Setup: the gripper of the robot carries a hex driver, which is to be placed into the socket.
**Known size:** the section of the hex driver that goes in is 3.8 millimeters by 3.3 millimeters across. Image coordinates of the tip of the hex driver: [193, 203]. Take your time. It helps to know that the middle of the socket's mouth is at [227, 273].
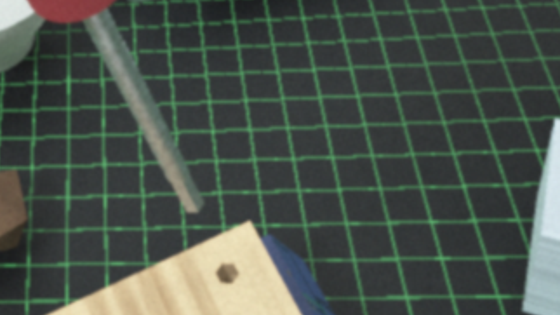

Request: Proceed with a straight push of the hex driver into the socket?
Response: No. Twist the hex driver 2° clockwise, as seen from its rear end. Then slide it straight in.
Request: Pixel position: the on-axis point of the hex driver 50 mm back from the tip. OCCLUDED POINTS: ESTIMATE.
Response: [102, 29]
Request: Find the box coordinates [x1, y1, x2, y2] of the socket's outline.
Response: [215, 263, 238, 283]
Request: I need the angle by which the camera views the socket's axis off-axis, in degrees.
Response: 29°
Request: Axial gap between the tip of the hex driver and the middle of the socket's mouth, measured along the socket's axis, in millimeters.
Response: 24.8 mm
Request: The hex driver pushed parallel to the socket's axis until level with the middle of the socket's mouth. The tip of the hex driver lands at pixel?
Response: [227, 273]
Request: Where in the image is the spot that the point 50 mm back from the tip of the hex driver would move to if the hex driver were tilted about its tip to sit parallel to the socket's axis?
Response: [106, 24]
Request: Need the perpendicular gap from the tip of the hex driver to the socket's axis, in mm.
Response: 0.0 mm
